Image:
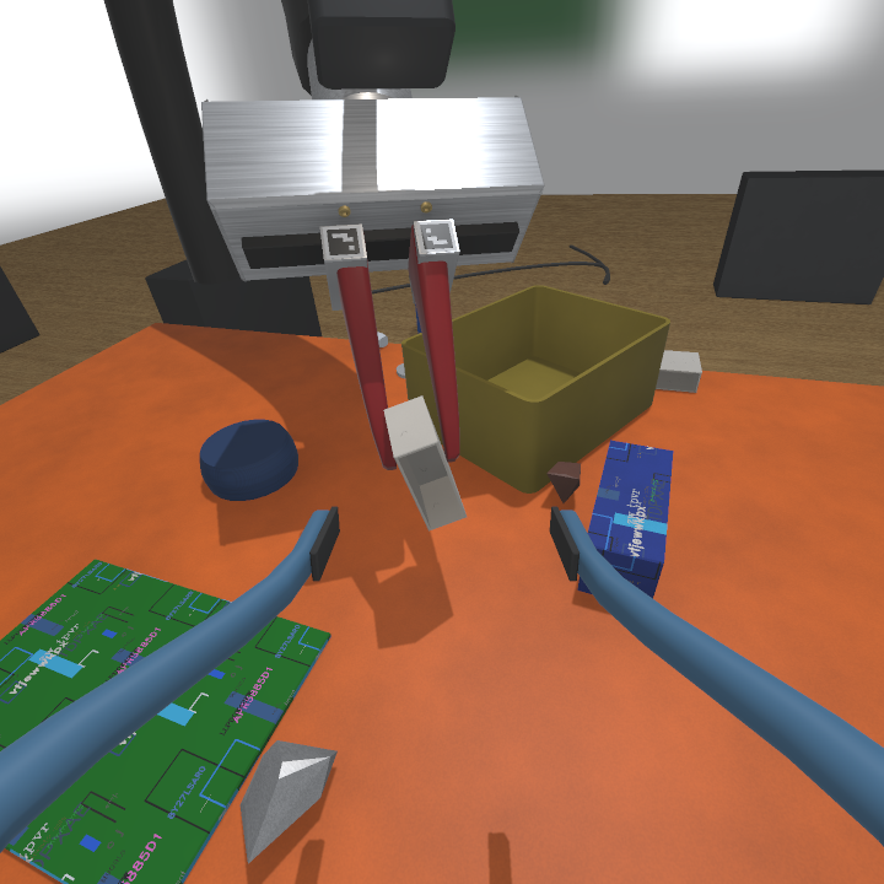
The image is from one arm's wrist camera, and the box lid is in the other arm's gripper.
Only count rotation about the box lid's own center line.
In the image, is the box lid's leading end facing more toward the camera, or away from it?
Toward
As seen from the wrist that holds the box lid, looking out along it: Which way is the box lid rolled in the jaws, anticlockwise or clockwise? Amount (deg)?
Clockwise, 16°
